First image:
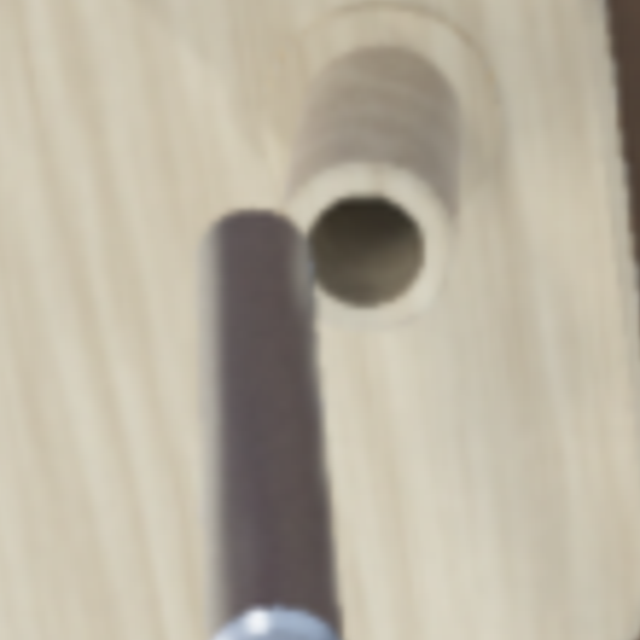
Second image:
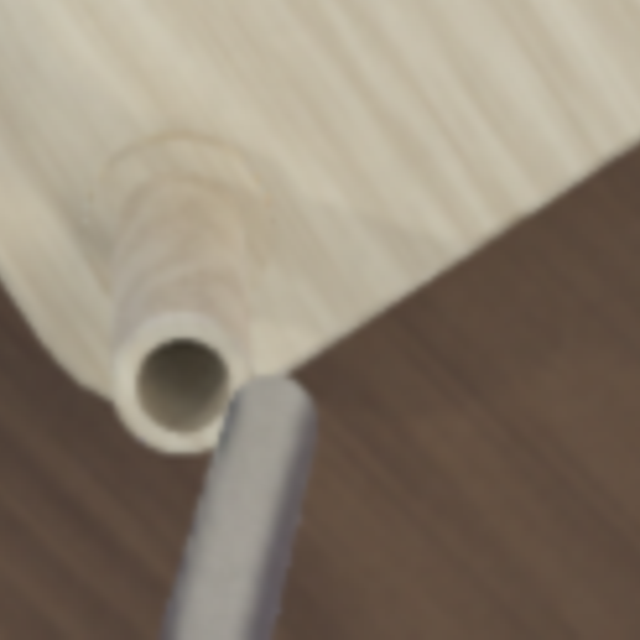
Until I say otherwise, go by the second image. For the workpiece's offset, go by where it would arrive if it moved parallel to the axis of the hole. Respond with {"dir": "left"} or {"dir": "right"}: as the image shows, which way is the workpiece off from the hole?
{"dir": "right"}

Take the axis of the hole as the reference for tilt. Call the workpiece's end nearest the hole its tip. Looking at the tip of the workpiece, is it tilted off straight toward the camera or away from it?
Away

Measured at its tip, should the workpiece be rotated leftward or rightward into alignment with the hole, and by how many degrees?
Leftward, 8°

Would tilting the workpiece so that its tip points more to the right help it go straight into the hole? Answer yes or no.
no
